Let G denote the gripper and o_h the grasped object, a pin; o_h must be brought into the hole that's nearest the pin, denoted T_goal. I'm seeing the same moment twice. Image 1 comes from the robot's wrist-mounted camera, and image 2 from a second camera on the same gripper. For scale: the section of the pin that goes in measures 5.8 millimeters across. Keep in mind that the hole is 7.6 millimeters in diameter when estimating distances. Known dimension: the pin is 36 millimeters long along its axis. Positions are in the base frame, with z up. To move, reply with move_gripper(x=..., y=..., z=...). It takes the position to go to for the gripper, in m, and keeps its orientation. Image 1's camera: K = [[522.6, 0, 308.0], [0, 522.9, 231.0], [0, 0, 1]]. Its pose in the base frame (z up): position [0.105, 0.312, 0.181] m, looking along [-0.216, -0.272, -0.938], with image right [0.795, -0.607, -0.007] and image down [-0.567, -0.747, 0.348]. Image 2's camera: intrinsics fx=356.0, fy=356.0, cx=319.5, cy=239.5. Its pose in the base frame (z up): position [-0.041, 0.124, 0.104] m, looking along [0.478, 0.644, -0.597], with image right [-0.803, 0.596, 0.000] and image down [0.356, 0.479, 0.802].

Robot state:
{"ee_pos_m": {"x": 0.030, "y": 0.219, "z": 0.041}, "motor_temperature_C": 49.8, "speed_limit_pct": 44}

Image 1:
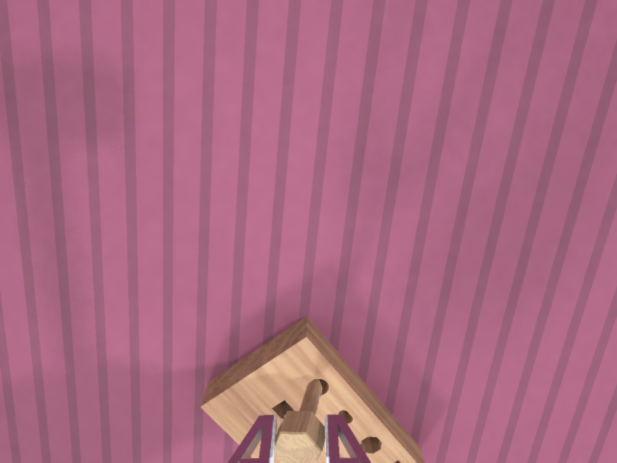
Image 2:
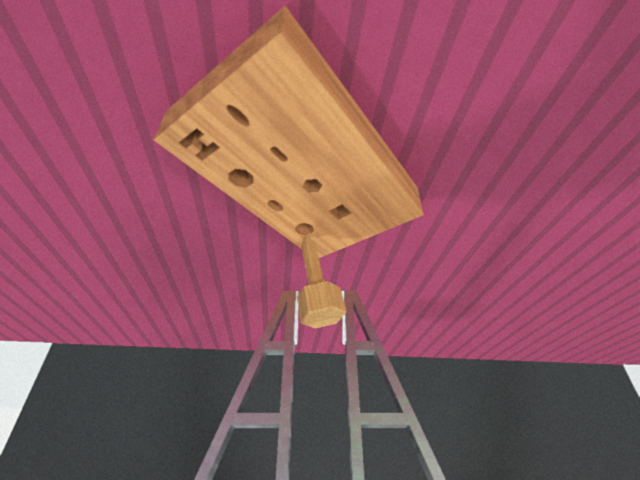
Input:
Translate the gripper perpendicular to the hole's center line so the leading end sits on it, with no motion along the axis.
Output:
move_gripper(x=0.029, y=0.216, z=0.041)
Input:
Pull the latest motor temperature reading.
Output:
49.8 C
